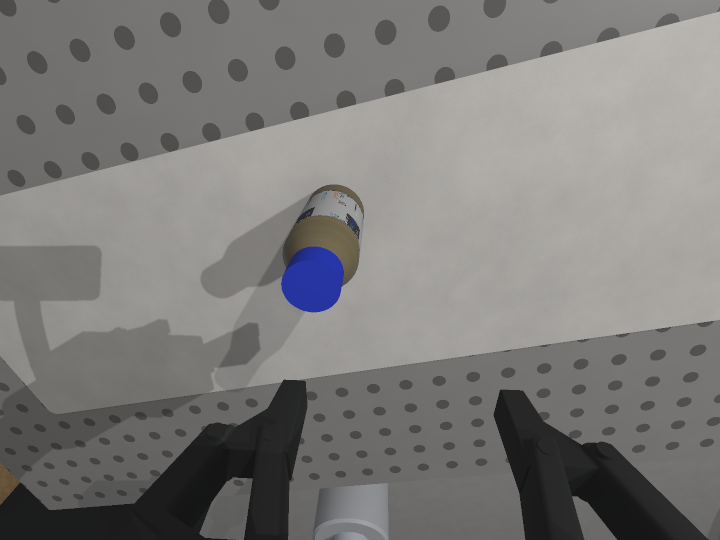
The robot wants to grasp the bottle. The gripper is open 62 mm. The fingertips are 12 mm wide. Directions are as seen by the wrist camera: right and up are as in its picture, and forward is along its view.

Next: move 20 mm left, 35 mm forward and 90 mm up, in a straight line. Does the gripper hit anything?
No

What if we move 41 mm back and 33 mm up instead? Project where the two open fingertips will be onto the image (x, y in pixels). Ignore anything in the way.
[279, 305] and [568, 316]

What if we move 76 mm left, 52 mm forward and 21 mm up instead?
[161, 312] and [291, 317]

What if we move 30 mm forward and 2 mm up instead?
[317, 365] and [469, 372]

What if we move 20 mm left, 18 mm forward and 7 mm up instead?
[261, 359] and [425, 366]

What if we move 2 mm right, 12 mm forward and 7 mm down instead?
[315, 403] and [488, 411]

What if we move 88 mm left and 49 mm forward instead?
[132, 358] and [264, 364]

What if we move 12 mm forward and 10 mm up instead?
[311, 355] and [483, 362]
